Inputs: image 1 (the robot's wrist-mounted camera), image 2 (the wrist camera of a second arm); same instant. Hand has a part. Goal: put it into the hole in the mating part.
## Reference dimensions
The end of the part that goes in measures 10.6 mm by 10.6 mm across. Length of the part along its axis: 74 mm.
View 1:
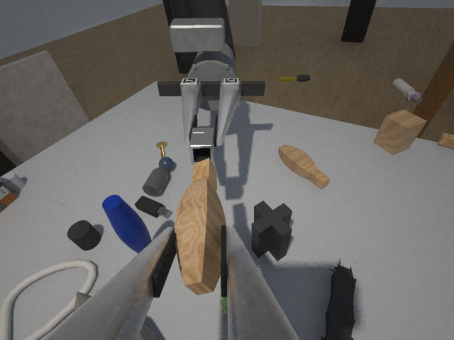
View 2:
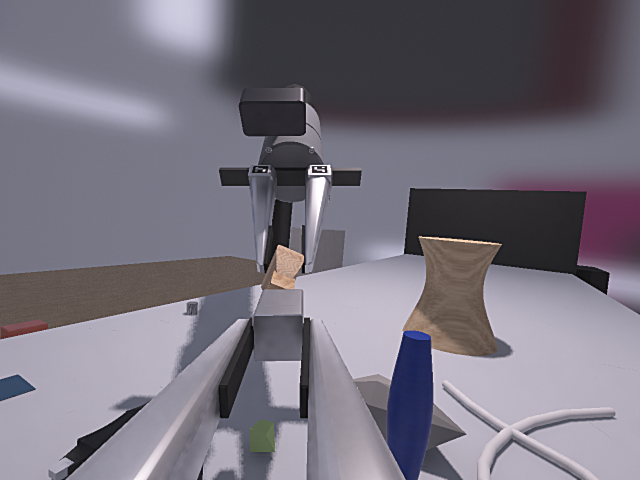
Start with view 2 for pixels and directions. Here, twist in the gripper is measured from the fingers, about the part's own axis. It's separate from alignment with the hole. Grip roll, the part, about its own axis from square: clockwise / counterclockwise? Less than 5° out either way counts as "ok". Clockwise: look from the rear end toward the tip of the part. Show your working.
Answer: Across its tip, its midline runs from (266, 293) to (288, 302)
Square in the fingers, that would run from (265, 298) to (289, 297)
So it's rolled about 24° counterclockwise
Answer: Counterclockwise
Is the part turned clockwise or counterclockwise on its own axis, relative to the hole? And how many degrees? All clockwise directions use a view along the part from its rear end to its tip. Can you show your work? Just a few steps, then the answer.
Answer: Across its tip, its midline runs from (266, 293) to (288, 302)
Matched to the hole, that would run from (265, 298) to (289, 297)
So it's rolled about 24° counterclockwise
Answer: Counterclockwise, 24°
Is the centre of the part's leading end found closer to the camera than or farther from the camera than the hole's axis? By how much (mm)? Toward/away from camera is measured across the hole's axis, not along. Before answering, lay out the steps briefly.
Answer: View 2: tip at (277, 298), hole at (283, 308)
View 1: tip at (205, 166), hole at (201, 155)
Let g be the gap along the axis, d the offset away from view 2's camera, and s the offset to the right in view 2
s ≈ -2.9 mm
In view 2 it looks 3.9 mm out along the axis: 0.38 g - 0.92 d - 0.03 s = 3.9
In view 1 it looks 6.8 mm out along the axis: 0.58 g + 0.77 d + 0.27 s = 6.8
Solving: g = 12.0 mm, d = 0.8 mm
Answer: Farther, 0.8 mm
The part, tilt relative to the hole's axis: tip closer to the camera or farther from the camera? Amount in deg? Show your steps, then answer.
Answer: Tip at (277, 298)
50 mm back along its center line: (283, 267)
If it were straight, that would be at (284, 266)
The difference has a component of 1.2 px farther from the camera
At about 1.69 px/mm, that's 1.2 / 1.69 = 0.7 mm
Its rear end leans asin(0.7 / 50) = 1° that way, so its tip points closer to the camera
Answer: Closer, 1°
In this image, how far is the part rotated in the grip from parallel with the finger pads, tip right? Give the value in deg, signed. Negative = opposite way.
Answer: +1
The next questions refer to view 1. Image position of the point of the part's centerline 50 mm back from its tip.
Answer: (202, 234)
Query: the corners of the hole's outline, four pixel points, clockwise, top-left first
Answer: (192, 148), (210, 148), (210, 162), (194, 162)
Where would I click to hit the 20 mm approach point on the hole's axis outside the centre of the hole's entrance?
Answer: (200, 174)
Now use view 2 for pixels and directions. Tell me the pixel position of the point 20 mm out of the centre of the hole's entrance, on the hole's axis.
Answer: (285, 291)
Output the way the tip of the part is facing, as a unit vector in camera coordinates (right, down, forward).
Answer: [0.04, 0.17, -0.99]
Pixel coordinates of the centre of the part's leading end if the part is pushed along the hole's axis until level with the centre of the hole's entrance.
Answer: (275, 309)
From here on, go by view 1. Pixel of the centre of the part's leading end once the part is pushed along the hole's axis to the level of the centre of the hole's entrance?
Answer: (206, 155)
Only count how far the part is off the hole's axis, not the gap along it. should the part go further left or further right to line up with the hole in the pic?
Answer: further left
